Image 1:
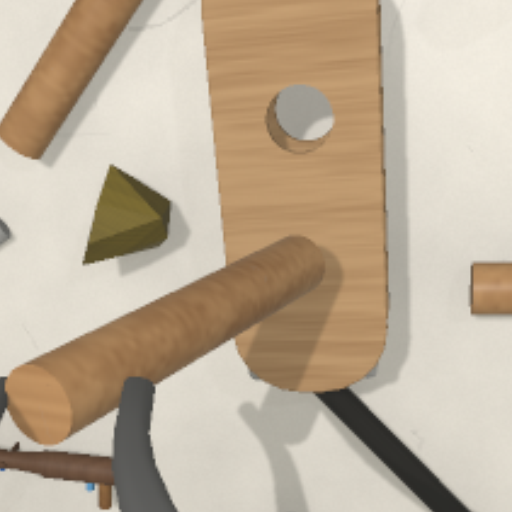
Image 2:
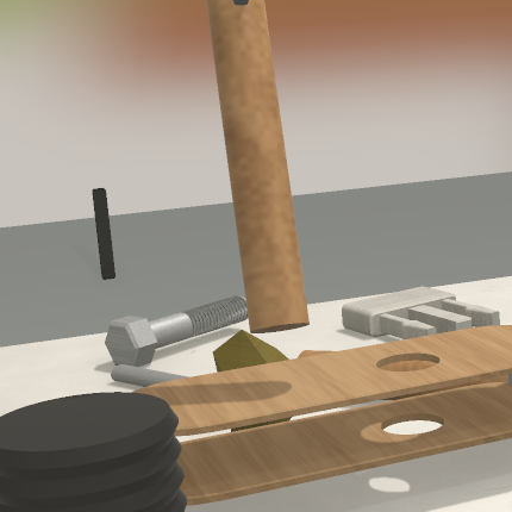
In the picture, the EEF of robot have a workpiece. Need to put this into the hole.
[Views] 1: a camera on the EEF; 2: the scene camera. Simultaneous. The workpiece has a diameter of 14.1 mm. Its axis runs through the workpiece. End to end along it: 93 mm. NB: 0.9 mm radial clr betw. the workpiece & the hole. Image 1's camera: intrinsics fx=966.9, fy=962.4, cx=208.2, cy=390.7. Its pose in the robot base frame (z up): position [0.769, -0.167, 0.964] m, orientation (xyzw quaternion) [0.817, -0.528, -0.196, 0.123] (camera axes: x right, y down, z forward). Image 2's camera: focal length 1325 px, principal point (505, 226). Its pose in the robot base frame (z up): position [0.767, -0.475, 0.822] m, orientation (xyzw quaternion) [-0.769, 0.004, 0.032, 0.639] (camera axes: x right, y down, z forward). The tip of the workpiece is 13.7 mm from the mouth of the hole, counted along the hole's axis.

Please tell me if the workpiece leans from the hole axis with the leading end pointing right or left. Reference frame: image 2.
right

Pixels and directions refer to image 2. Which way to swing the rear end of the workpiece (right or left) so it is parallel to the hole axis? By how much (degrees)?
4° right

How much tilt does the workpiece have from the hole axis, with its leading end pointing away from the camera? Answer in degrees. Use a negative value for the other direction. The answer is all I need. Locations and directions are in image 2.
-20

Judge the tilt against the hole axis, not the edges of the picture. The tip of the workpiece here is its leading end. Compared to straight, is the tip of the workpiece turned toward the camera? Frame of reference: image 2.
Yes

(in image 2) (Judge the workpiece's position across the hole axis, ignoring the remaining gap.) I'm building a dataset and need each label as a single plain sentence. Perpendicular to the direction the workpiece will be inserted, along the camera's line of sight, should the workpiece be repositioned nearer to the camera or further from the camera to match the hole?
It should be repositioned further from the camera.
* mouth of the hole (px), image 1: (299, 119)
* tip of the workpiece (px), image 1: (297, 264)
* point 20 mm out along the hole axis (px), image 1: (289, 133)
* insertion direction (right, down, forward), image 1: [0.19, -0.41, 0.89]
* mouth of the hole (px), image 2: (408, 362)
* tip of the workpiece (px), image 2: (280, 328)
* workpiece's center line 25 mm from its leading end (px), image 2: (266, 225)
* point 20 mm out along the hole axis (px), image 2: (402, 283)
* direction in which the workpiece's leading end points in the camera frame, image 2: [0.16, 0.97, -0.15]
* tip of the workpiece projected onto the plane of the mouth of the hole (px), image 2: (284, 383)
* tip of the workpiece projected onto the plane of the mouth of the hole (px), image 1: (303, 248)
